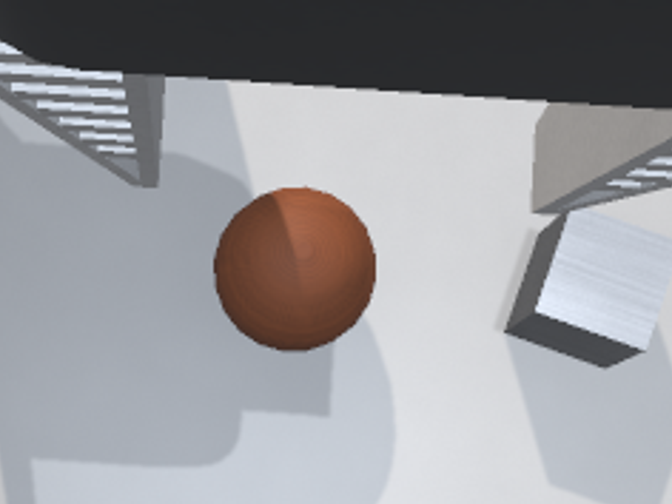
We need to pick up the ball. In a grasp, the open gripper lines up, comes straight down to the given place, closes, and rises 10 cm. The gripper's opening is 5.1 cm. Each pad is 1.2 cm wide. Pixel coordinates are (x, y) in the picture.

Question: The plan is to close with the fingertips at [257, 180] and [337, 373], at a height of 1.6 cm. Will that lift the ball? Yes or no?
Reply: Yes
